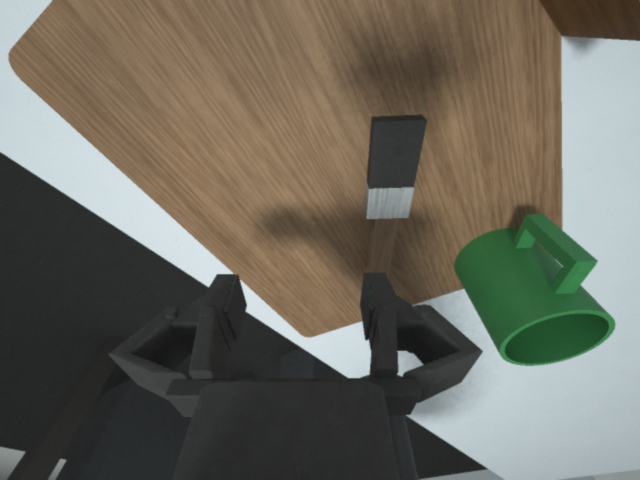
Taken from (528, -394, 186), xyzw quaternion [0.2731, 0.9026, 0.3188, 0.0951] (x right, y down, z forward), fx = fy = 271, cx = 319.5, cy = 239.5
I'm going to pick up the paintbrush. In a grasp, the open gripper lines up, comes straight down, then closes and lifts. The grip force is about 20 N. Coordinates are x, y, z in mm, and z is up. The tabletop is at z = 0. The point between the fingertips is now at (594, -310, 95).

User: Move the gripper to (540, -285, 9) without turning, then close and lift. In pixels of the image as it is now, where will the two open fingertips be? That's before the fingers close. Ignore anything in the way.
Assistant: (347, 191) and (429, 190)

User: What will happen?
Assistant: It's held firmly, and lifts cleanly.

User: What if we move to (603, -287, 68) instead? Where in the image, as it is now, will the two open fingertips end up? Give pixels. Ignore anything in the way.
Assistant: (268, 283) and (362, 282)

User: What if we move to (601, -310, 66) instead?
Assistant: (245, 257) and (345, 256)

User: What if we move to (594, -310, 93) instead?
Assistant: (244, 287) and (361, 286)

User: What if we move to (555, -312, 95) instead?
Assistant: (304, 256) and (436, 255)
